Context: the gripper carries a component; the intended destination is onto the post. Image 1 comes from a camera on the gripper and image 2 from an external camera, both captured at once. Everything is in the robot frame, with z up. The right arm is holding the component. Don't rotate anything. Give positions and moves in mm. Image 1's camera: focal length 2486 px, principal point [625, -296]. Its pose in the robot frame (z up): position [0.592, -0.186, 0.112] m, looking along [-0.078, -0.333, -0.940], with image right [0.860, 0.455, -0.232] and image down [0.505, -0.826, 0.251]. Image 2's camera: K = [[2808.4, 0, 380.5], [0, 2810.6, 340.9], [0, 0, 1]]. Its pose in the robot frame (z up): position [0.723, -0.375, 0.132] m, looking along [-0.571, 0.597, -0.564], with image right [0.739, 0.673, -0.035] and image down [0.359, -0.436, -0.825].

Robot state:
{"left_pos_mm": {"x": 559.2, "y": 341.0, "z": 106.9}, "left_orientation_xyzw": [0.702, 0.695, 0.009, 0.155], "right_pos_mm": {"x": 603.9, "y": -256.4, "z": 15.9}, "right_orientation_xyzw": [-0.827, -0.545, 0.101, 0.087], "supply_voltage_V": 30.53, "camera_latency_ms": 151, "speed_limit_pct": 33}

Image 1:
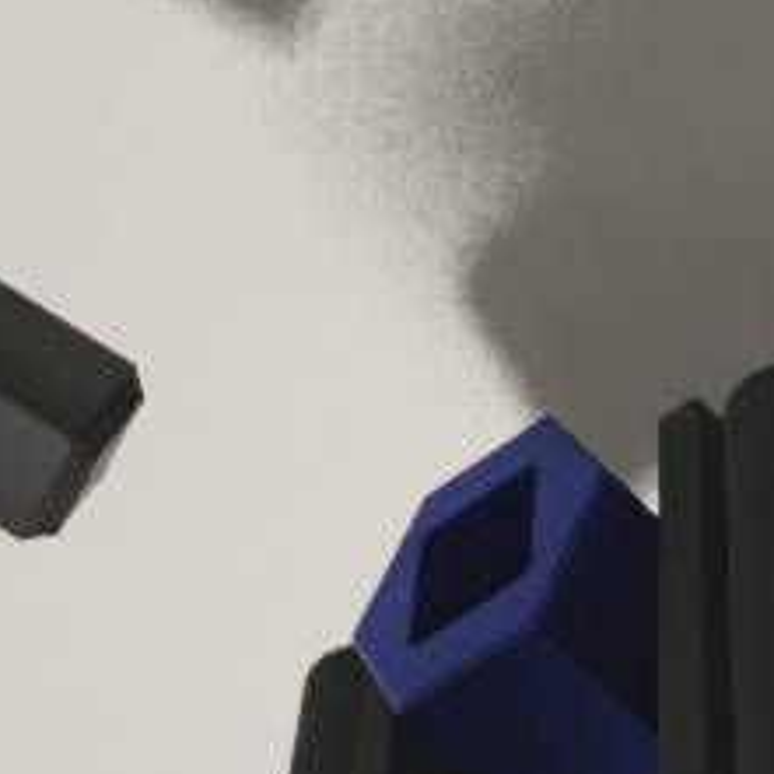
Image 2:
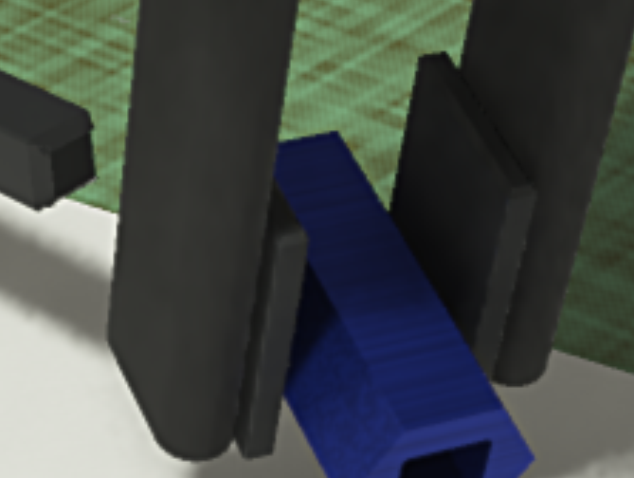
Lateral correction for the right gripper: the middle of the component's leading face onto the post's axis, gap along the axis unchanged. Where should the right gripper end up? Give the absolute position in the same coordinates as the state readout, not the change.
{"x": 603.9, "y": -262.7, "z": 15.9}
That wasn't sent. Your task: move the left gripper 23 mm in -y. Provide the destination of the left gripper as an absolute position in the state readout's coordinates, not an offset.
{"x": 559.2, "y": 318.0, "z": 106.9}
